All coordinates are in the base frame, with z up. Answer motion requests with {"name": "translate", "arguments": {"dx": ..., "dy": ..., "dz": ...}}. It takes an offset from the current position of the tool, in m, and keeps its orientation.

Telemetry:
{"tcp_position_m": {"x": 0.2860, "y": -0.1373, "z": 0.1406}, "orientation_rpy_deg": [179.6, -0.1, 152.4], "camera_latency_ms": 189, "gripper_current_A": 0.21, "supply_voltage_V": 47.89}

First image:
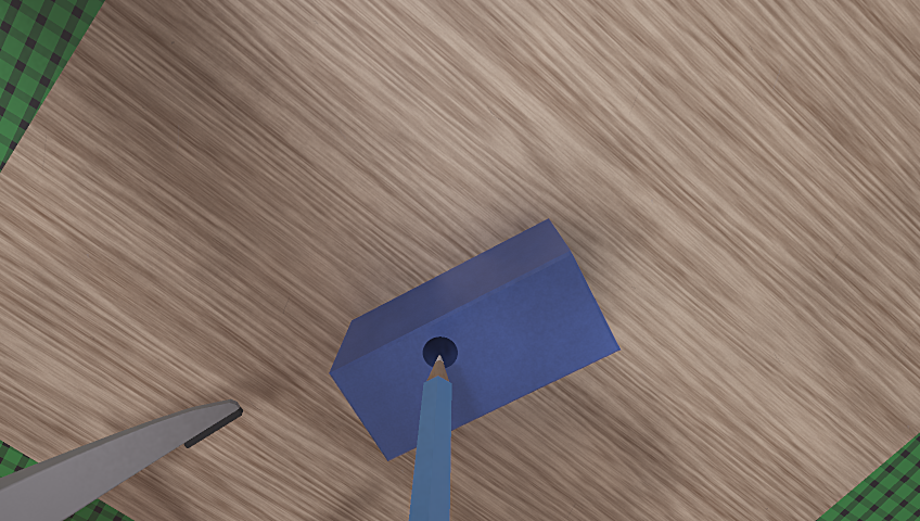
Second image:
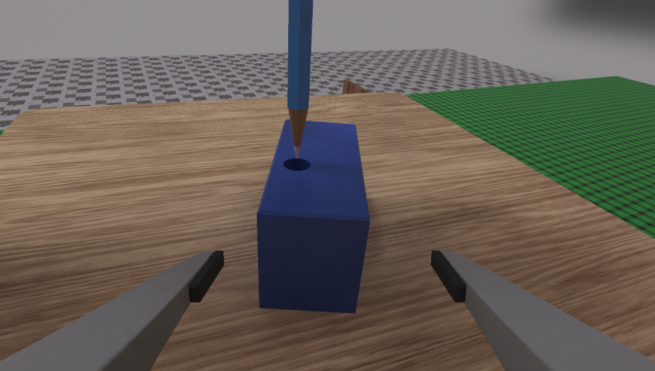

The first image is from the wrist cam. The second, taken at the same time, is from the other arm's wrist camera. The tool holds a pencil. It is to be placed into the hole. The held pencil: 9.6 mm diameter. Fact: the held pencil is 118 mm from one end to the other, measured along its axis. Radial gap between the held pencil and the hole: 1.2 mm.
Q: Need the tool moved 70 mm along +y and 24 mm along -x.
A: {"name": "translate", "arguments": {"dx": -0.0240, "dy": 0.0700, "dz": 0.0000}}

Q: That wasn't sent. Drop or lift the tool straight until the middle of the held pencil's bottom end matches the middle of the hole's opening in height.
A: {"name": "translate", "arguments": {"dx": 0.0000, "dy": 0.0000, "dz": -0.0032}}
